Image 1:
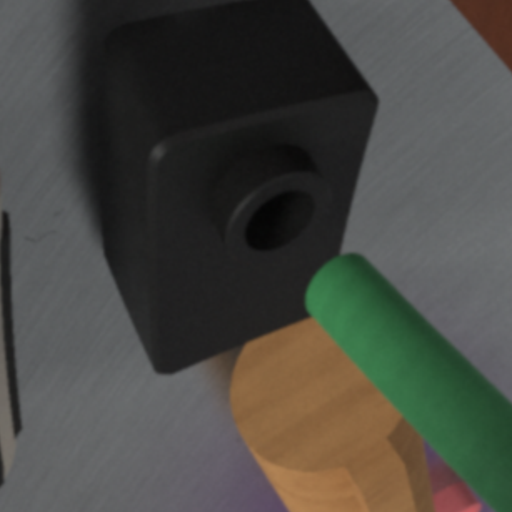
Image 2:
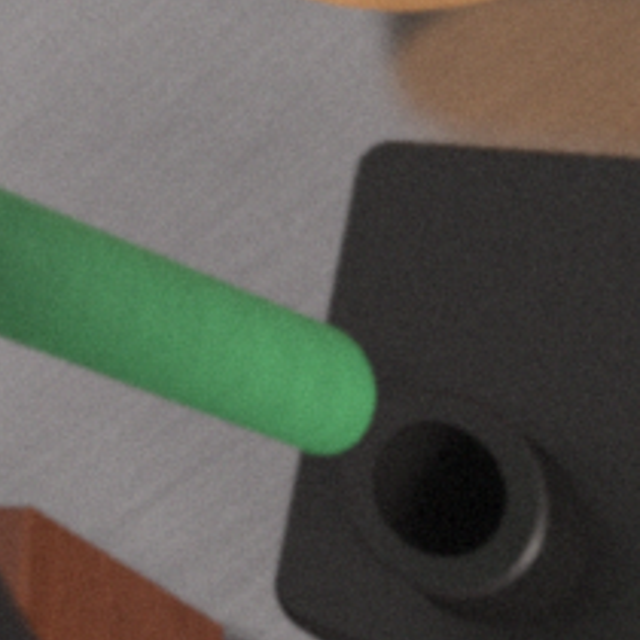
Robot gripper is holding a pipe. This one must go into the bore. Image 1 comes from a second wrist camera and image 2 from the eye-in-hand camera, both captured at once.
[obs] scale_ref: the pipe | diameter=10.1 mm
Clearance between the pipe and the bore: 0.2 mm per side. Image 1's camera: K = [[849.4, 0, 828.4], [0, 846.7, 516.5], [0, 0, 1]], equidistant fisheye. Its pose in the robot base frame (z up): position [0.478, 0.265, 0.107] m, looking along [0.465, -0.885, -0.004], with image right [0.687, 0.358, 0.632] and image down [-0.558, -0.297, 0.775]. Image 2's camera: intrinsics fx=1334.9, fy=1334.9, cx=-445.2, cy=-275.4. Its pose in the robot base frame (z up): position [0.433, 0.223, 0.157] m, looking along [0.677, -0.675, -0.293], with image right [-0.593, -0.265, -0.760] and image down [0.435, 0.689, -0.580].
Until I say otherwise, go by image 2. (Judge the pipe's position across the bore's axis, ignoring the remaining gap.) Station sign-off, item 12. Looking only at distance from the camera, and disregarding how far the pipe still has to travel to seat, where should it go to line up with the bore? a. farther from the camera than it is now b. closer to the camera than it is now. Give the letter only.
b

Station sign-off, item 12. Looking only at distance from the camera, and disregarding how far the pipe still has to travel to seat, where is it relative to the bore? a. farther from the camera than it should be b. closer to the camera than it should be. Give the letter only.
a

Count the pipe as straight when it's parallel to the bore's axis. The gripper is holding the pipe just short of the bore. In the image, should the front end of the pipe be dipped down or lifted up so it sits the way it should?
down

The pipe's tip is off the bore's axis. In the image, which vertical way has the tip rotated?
Up
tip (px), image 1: [338, 286]
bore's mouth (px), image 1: [279, 221]
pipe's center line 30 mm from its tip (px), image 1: [479, 432]
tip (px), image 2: [315, 386]
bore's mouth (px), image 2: [436, 487]
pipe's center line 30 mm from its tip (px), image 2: [45, 279]
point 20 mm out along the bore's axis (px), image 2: [290, 380]
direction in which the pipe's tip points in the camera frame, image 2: [0.85, 0.42, 0.31]
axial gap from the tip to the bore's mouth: 12 mm
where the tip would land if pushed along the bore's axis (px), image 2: [397, 446]
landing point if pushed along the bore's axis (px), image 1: [301, 226]

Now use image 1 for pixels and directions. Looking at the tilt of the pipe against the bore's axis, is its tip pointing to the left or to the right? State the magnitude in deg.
left, 8 deg

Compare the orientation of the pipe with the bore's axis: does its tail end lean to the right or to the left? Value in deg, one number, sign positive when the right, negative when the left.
8

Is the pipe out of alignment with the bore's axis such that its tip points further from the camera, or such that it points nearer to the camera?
further

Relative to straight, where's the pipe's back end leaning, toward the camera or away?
It's leaning toward the camera.
